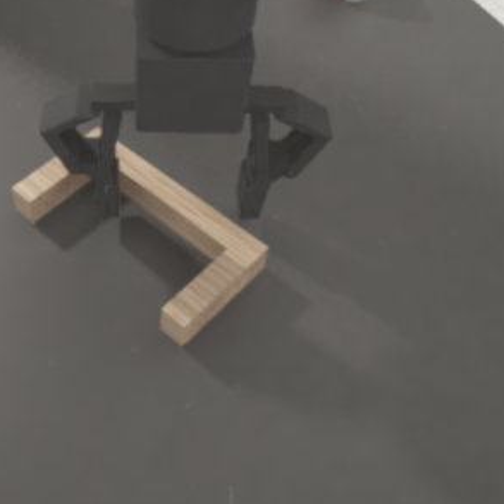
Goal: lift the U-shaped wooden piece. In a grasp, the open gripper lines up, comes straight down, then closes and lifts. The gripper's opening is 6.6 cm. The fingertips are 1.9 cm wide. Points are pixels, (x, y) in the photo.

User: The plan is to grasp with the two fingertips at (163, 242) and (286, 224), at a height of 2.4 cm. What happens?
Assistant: The fingers miss it, and close on air.
